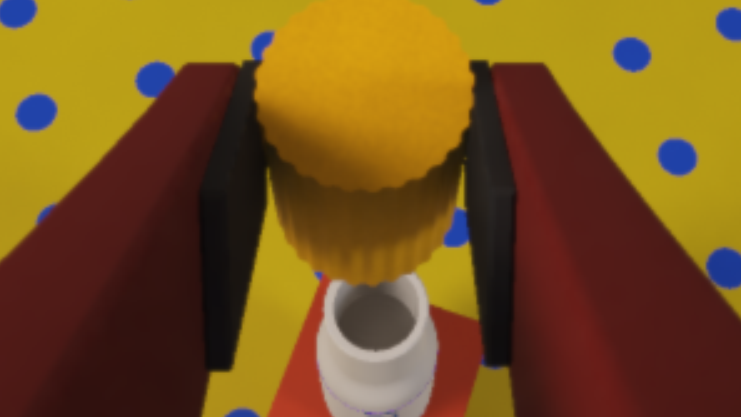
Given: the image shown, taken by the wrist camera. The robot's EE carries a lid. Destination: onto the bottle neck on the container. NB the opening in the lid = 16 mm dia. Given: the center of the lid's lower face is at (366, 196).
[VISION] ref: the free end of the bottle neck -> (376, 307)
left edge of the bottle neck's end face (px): (323, 309)
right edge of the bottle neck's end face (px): (429, 305)
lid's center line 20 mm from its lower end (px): (365, 132)
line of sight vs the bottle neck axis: 15 degrees
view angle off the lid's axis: 19 degrees
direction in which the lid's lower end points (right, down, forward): [-0.06, 0.50, 0.87]

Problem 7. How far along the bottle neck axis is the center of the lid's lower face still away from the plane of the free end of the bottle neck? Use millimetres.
Can't tell exactly when looking along the axis: roughly 29 to 49 mm. A side view would settle it.
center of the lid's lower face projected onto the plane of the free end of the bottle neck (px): (369, 281)
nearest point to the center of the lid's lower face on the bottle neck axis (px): (375, 226)

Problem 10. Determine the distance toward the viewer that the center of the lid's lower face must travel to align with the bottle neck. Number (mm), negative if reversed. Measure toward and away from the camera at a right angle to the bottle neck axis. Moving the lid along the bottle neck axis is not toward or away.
+3.7

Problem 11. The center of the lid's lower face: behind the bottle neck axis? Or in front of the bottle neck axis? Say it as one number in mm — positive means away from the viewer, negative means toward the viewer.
+3.7

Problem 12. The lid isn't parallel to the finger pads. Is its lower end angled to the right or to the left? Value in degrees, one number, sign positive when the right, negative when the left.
-1
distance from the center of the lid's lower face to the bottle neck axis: 3.9 mm
